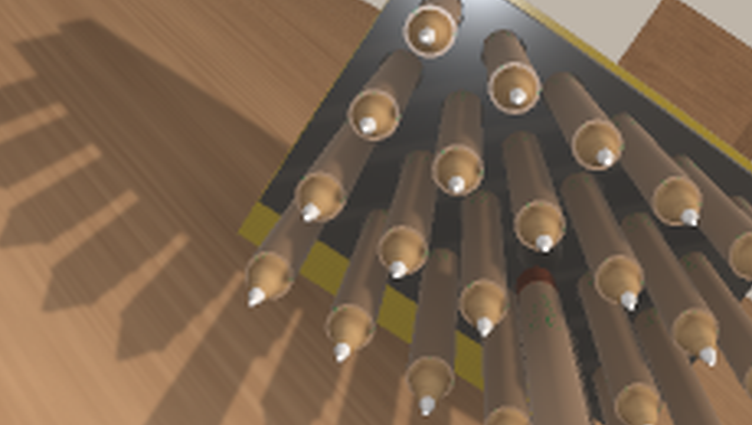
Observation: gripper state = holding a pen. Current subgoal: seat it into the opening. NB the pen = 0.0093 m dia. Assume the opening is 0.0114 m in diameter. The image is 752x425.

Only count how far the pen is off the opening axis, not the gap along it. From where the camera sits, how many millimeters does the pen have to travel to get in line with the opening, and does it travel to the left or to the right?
2.8 mm, to the right

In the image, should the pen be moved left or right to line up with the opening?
Right

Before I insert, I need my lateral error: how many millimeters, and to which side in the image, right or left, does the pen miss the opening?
2.8 mm, left
